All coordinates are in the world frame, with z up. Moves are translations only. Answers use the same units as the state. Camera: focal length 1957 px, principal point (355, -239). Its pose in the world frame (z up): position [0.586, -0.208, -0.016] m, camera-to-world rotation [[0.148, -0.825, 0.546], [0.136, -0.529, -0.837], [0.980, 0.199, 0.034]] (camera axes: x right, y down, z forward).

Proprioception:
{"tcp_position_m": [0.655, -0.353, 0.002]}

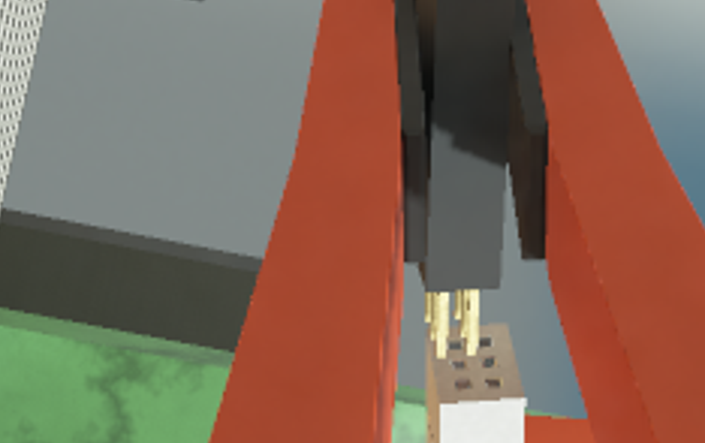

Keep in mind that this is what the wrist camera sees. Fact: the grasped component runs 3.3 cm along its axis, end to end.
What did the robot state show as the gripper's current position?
[0.655, -0.353, 0.002]
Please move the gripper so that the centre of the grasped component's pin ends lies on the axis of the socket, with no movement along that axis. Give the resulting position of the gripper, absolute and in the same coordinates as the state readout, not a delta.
[0.655, -0.353, 0.004]
